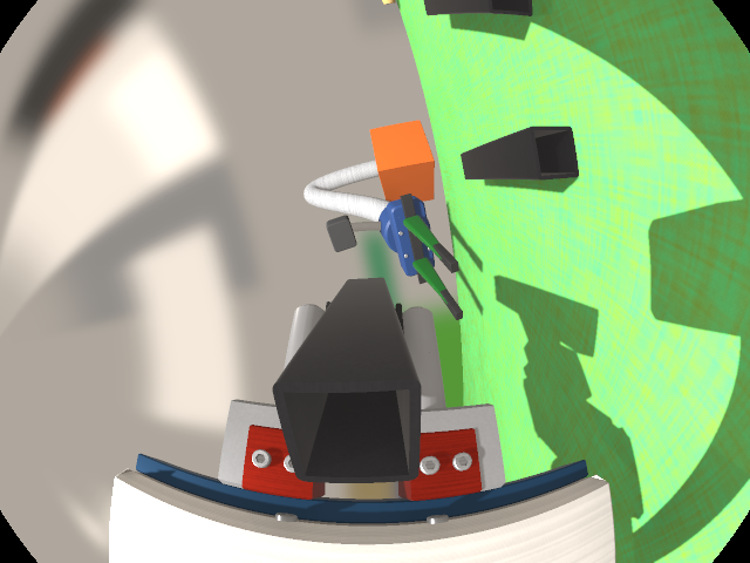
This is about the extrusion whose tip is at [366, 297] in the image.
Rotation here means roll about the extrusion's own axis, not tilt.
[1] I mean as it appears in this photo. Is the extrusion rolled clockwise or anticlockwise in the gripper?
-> Anticlockwise
